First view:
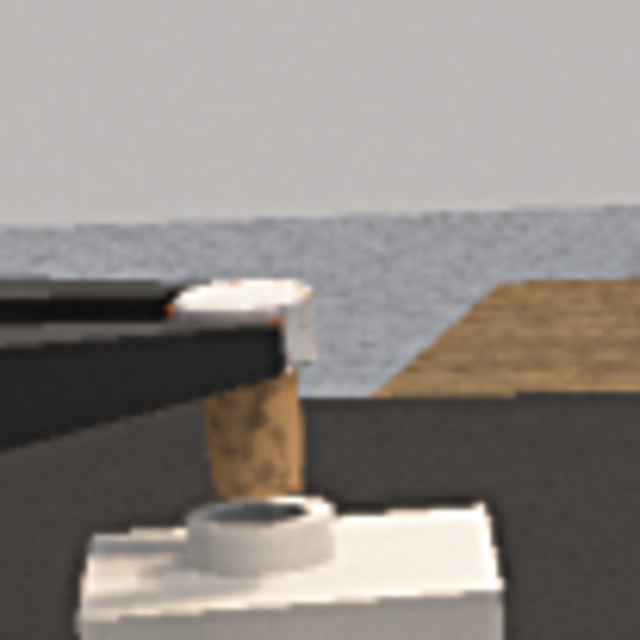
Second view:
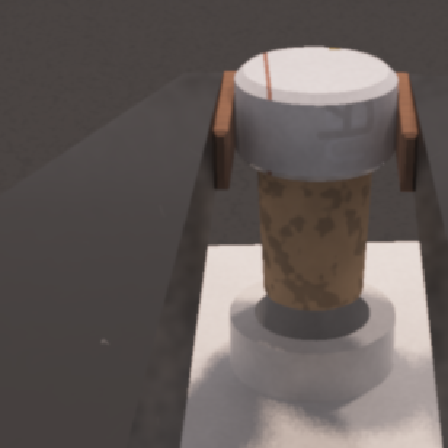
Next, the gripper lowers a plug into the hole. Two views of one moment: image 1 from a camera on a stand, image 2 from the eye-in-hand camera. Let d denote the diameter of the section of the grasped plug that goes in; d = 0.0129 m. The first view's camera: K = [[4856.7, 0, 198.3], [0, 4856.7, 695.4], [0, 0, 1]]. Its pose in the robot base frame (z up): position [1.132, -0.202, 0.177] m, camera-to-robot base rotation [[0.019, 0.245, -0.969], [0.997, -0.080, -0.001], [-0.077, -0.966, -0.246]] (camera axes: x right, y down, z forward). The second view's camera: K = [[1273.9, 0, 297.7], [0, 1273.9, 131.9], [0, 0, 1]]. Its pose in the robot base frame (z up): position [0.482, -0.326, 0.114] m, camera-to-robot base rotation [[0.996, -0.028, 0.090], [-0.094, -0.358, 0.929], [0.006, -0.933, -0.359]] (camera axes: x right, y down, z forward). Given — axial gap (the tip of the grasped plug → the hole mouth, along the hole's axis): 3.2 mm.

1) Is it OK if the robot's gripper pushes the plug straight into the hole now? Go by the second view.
Yes. It's lined up and straight, so push it straight in.
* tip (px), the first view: x=257, y=490
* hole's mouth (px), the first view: x=258, y=514
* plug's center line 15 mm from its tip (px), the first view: x=249, y=380
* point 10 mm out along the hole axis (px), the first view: x=252, y=440
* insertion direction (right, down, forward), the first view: [0.08, 0.97, 0.25]
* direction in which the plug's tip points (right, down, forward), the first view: [0.08, 0.97, 0.25]
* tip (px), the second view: x=313, y=286
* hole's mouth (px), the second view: x=312, y=311
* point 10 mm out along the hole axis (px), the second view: x=313, y=235
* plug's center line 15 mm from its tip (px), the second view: x=314, y=169
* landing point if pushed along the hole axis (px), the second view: x=313, y=310
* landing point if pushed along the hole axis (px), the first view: x=259, y=514
